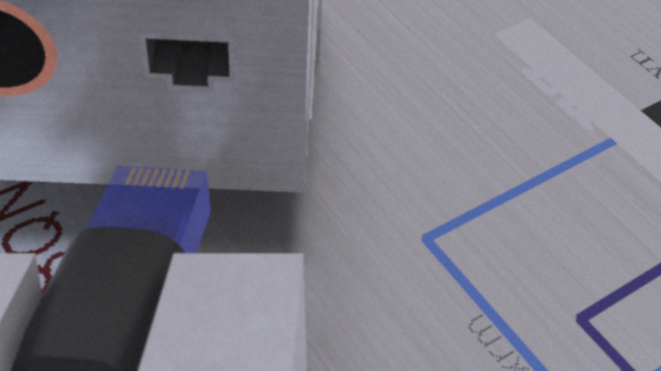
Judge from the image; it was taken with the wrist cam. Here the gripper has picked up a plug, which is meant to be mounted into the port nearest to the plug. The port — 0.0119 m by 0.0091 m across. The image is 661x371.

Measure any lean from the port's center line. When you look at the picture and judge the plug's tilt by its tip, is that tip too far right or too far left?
The tip is too far right.
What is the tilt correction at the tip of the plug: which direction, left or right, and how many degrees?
Left, 8°
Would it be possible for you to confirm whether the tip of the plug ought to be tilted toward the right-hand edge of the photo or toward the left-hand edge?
It ought to be tilted toward the left-hand edge.
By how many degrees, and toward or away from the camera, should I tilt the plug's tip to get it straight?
9 degrees, toward the camera.
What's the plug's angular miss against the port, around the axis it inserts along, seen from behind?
4 degrees counterclockwise
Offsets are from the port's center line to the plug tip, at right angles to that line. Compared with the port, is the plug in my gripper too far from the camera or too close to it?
It's too far from the camera.
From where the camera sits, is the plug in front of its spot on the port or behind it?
behind
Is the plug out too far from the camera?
Yes
